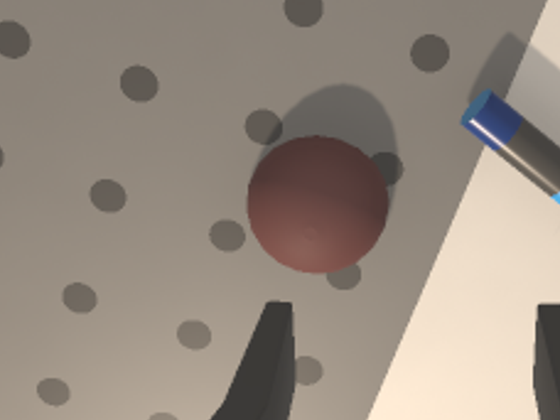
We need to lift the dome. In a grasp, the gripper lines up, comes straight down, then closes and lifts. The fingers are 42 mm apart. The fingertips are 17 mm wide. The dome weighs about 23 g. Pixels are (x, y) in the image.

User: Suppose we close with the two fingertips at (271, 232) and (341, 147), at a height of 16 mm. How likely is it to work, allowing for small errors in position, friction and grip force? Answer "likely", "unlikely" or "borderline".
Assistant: unlikely
